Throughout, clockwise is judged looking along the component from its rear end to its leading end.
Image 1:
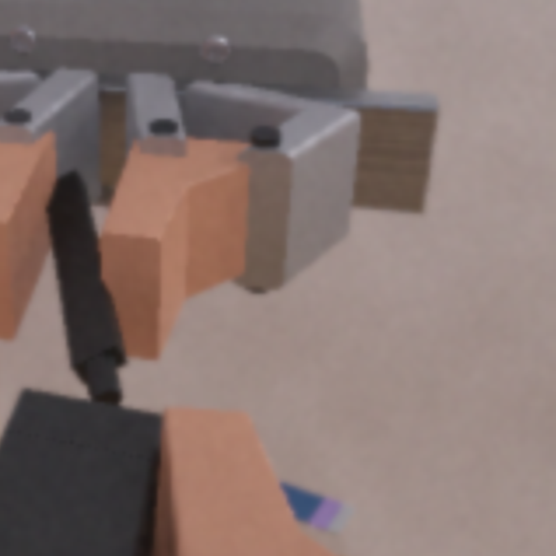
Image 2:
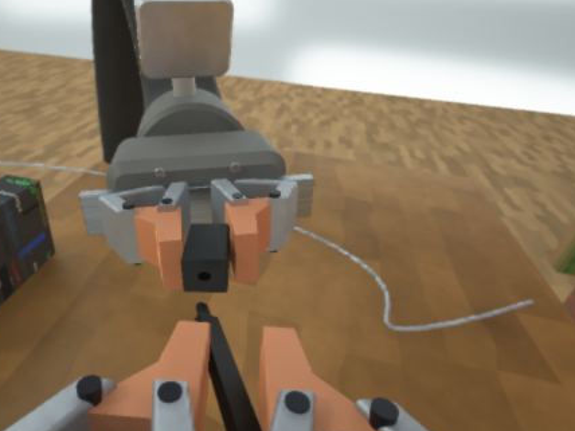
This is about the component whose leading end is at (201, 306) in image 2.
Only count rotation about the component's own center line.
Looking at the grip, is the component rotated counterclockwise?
No
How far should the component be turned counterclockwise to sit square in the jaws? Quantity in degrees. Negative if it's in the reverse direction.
27.4
